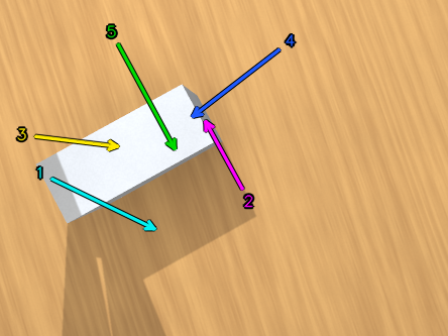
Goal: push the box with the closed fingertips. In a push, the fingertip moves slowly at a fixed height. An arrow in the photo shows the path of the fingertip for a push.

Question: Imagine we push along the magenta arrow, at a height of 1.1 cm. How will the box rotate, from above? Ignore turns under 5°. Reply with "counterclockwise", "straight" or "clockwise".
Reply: counterclockwise
